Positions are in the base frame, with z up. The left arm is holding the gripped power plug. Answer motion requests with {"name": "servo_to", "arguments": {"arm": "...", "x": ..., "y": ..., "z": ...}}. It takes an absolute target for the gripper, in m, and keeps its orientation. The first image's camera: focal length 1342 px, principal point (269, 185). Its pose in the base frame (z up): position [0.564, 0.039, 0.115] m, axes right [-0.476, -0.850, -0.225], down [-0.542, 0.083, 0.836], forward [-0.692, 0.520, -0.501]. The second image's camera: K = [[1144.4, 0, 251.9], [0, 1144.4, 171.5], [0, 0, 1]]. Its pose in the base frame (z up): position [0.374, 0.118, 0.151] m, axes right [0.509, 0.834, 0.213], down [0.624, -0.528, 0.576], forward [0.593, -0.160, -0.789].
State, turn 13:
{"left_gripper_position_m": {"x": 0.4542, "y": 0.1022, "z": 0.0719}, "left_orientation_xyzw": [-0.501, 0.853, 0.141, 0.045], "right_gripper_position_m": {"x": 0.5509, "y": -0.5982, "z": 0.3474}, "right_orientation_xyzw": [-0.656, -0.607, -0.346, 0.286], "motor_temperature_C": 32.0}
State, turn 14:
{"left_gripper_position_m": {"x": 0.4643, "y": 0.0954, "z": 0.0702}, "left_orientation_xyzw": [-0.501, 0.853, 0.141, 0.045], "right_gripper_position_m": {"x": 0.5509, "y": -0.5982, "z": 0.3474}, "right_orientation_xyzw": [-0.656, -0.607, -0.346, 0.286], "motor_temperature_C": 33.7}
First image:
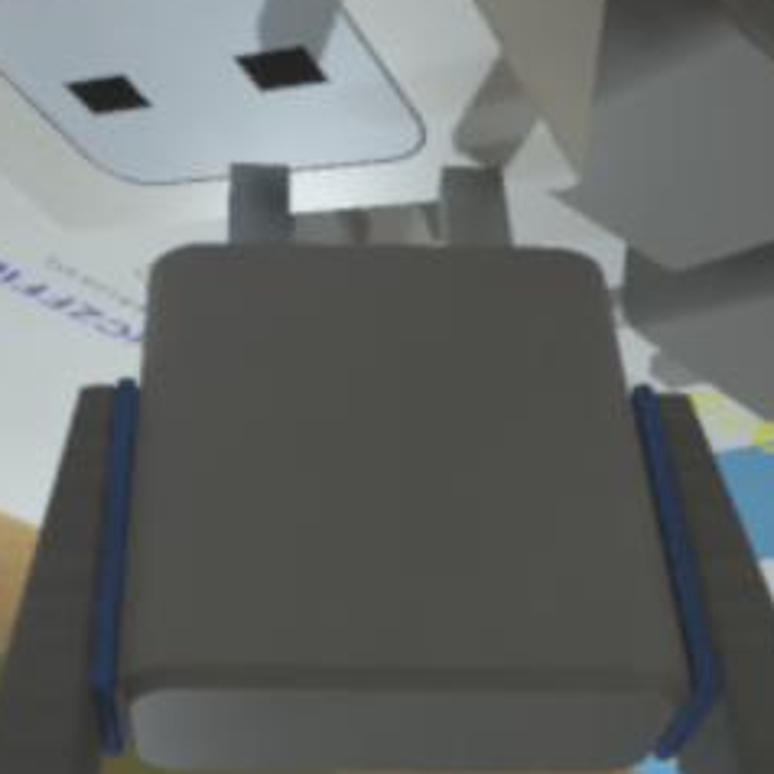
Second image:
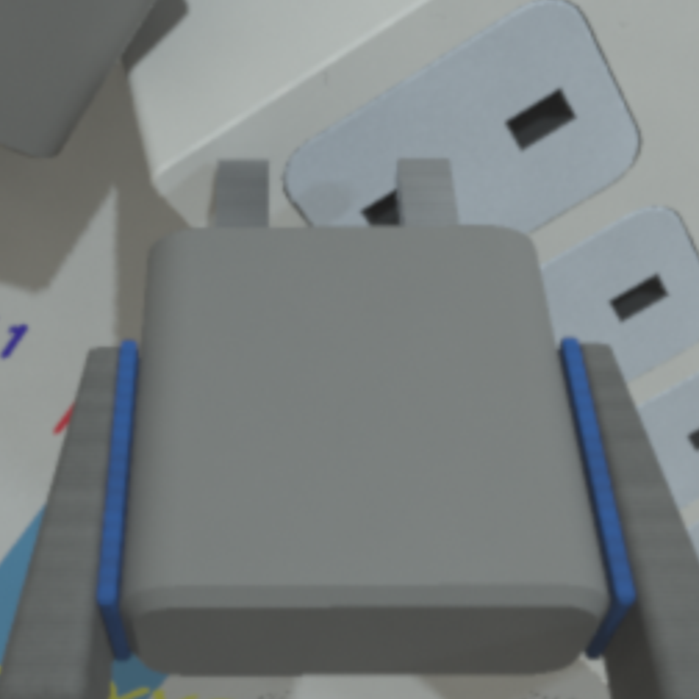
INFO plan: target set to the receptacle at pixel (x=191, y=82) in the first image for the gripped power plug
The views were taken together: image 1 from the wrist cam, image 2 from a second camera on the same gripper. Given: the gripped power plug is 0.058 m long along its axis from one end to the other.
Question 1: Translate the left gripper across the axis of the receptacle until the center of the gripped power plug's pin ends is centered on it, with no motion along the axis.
{"name": "servo_to", "arguments": {"arm": "left", "x": 0.4788, "y": 0.1095, "z": 0.0702}}

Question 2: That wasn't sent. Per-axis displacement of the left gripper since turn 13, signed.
{"x": 0.0101, "y": -0.0068, "z": -0.0017}
